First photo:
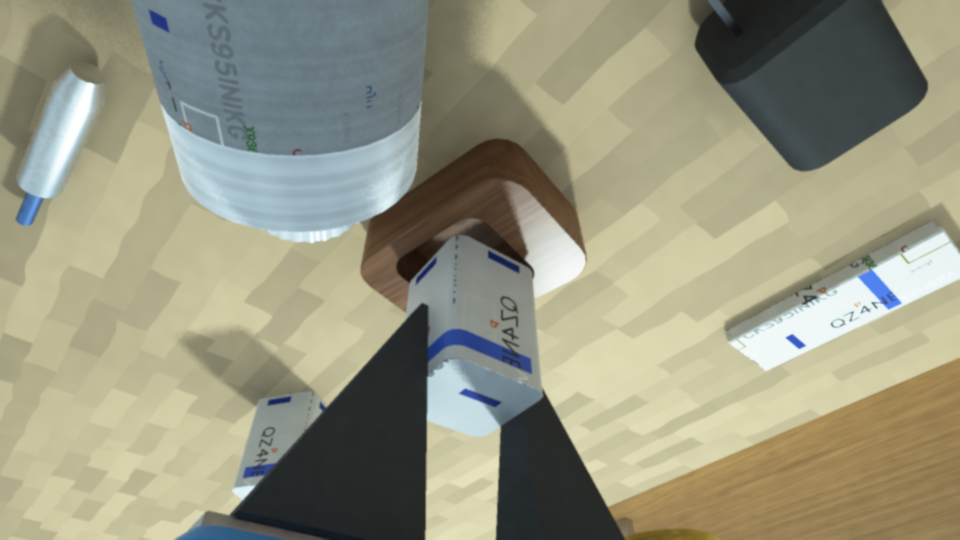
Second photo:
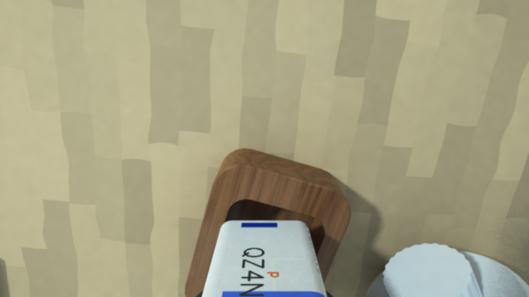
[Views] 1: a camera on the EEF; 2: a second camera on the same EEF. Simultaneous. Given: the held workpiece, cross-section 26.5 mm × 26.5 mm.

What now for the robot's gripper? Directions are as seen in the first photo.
Turn the held workpiece 17° clockwise, as seen from its rear end. Then slide it straight in.
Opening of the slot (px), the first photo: (465, 271)
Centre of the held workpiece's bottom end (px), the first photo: (470, 279)
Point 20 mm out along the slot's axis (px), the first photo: (465, 327)
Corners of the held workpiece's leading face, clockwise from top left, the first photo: (457, 230), (537, 272), (481, 321), (404, 287)
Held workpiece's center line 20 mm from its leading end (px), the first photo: (469, 337)
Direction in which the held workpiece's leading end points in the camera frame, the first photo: [0.00, -0.72, 0.69]
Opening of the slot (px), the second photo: (267, 250)
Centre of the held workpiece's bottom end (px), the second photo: (264, 259)
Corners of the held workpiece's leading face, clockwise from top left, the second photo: (219, 220), (309, 220), (306, 296), (222, 296)
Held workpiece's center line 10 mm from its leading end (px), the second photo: (264, 281)
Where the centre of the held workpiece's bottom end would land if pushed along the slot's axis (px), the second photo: (264, 253)
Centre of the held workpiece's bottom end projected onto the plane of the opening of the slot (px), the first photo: (470, 271)
